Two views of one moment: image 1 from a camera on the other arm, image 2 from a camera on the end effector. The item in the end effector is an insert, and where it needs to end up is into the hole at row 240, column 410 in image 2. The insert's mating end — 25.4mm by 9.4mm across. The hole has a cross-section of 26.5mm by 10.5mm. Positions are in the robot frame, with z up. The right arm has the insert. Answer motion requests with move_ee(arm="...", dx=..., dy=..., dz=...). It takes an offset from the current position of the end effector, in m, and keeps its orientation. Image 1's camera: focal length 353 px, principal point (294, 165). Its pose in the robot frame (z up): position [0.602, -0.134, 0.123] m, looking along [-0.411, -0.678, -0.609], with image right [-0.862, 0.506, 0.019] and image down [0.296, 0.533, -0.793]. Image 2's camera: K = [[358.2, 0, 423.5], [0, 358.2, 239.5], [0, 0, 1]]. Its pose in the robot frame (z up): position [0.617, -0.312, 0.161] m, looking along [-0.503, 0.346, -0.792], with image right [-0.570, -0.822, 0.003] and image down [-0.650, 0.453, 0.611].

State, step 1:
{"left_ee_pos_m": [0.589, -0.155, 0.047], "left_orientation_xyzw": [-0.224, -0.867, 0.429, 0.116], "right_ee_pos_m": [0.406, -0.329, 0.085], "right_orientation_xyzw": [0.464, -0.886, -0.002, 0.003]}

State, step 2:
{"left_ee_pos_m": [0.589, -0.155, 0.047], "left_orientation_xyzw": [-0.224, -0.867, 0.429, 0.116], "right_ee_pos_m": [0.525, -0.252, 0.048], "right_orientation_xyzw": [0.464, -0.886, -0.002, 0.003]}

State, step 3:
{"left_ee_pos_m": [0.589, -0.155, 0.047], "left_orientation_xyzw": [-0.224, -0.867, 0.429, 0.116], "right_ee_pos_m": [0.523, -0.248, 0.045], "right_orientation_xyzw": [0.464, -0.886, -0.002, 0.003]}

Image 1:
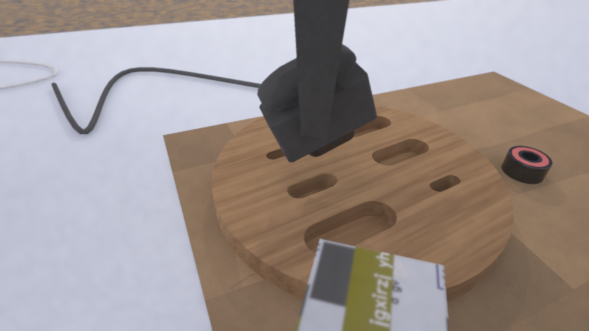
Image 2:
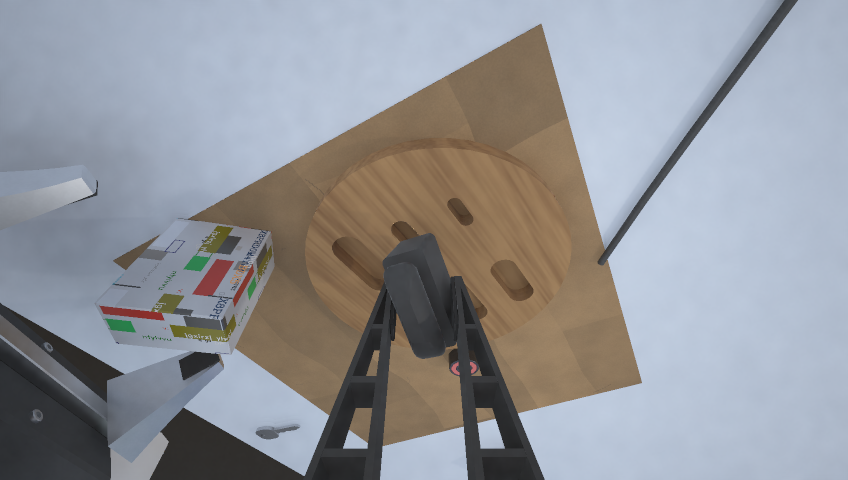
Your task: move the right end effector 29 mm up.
move_ee(arm="right", dx=0.000, dy=0.000, dz=0.029)
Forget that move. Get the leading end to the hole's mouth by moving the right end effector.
move_ee(arm="right", dx=0.014, dy=0.006, dz=-0.017)
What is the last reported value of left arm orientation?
[-0.224, -0.867, 0.429, 0.116]
